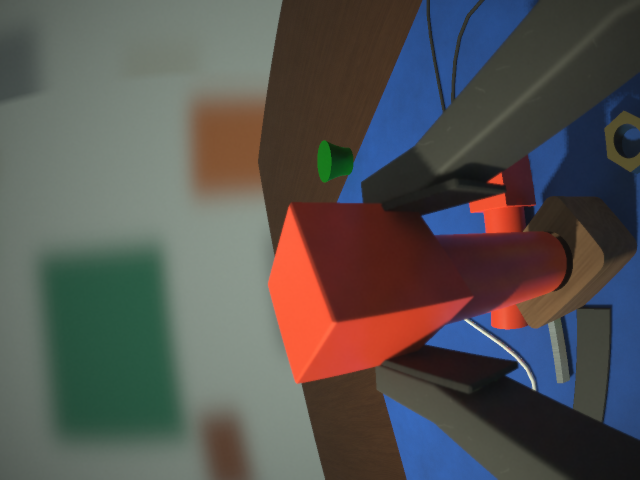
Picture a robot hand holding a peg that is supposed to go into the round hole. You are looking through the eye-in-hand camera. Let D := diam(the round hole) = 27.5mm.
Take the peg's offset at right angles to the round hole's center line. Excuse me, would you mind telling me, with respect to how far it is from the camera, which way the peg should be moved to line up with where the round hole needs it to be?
Farther from the camera
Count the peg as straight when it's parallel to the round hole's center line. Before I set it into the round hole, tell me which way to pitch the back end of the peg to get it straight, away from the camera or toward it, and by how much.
Away from the camera by 6°
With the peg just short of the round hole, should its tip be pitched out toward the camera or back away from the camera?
Out toward the camera
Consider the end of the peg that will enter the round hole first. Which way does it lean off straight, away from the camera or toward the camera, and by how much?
Away from the camera, 6°
